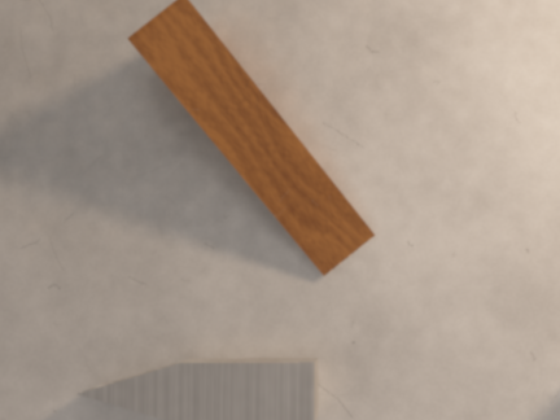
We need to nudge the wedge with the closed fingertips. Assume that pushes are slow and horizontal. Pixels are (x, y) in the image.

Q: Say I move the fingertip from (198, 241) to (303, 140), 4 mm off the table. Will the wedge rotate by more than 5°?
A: Yes
